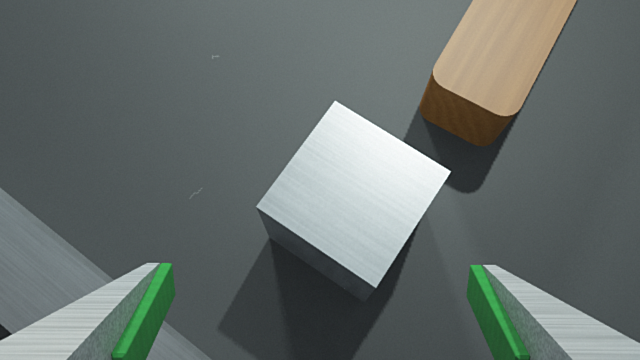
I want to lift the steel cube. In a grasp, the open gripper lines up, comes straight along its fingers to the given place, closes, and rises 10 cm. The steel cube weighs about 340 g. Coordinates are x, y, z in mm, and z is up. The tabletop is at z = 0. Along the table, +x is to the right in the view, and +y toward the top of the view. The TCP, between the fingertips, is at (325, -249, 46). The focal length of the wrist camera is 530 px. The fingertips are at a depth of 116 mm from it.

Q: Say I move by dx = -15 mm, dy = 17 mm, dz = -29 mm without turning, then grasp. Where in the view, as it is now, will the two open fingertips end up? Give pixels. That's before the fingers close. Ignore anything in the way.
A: (153, 230) and (382, 231)

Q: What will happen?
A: A finger hits the steel cube on the way in.

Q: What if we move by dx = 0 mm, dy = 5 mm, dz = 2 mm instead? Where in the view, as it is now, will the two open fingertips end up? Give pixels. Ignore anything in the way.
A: (172, 252) and (465, 253)

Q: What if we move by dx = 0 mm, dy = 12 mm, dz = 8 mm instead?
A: (169, 216) and (472, 217)
